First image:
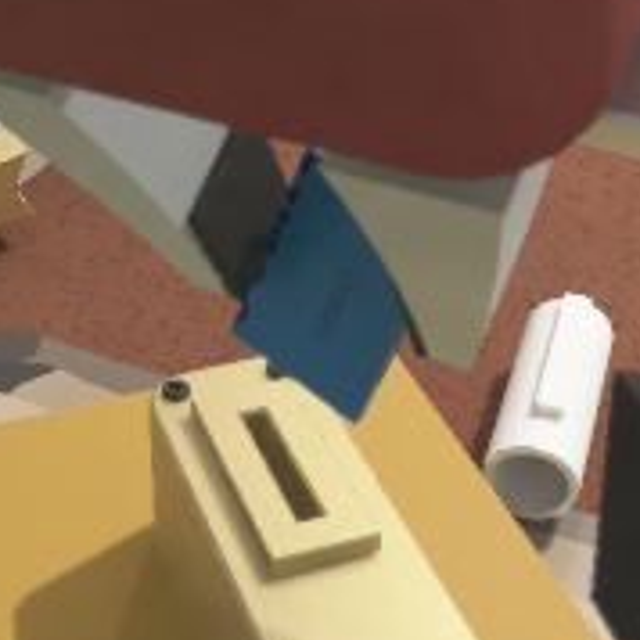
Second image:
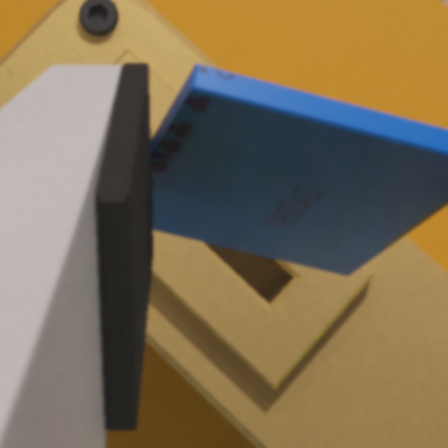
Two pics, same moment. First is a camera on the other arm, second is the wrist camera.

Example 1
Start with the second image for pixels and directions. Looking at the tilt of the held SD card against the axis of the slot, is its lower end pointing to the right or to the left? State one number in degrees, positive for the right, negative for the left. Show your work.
Lower end at (232, 239)
30 mm back along its center line: (341, 125)
If it were straight, that would be at (238, 218)
The difference has a component of 105.3 px to the right
At about 13.64 px/mm, that's 105.3 / 13.64 = 7.7 mm
Its top leans asin(7.7 / 30) = 15° that way, so its lower end points to the left
So: -15

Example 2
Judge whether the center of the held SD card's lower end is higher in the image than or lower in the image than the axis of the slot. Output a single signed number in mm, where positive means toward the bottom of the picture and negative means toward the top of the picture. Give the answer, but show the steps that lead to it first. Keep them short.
Lower end at (232, 239), slot at (198, 213)
Gap along the axis ≈ 21.8 mm
Pushed straight in, it lands at (230, 248)
Its miss has a component of 35.2 px toward the bottom of the picture
Scale that way ≈ 8.74 px/mm
Offset = 35.2 / 8.74 = 4.0 mm
So: 4.0

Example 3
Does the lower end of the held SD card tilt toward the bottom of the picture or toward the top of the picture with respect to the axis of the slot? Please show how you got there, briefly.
Lower end at (232, 239)
30 mm back along its center line: (341, 125)
If it were straight, that would be at (238, 218)
The difference has a component of 95.2 px toward the top of the picture
At about 13.64 px/mm, that's 95.2 / 13.64 = 7.0 mm
Its top leans asin(7.0 / 30) = 13° that way, so its lower end points toward the bottom of the picture
So: Down

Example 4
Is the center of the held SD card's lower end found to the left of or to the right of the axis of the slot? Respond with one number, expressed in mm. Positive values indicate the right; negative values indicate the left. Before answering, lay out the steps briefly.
Lower end at (232, 239), slot at (198, 213)
Gap along the axis ≈ 21.8 mm
Pushed straight in, it lands at (230, 248)
Its miss has a component of 31.4 px to the right
Scale that way ≈ 8.64 px/mm
Offset = 31.4 / 8.64 = 3.6 mm
So: 3.6

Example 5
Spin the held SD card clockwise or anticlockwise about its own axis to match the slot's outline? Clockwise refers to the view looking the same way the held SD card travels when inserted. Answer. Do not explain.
Clockwise

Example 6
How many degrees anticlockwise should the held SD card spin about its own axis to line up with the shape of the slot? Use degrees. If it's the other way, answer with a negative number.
-32

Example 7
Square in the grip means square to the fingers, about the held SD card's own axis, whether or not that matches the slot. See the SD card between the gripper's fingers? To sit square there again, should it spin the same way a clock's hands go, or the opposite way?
It should spin the opposite way to a clock's hands, by 9°.

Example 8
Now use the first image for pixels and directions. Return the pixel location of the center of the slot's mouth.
(280, 461)

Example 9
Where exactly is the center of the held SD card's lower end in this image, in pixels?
(293, 375)

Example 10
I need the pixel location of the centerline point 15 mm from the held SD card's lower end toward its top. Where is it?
(331, 292)

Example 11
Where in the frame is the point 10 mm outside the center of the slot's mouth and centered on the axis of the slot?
(281, 413)

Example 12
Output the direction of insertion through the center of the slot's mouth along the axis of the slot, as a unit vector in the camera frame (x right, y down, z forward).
[0.02, 0.79, 0.61]

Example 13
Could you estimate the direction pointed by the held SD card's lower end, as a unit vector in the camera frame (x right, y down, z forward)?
[-0.32, 0.79, 0.52]

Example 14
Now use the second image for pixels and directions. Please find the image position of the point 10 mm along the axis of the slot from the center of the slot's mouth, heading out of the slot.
(197, 206)

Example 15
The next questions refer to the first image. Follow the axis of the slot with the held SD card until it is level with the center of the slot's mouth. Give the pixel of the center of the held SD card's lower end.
(289, 484)

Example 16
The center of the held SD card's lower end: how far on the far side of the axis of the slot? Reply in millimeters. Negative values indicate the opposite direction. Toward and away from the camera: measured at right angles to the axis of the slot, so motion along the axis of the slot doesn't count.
-5.2

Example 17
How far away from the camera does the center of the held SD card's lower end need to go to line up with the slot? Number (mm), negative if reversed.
5.2
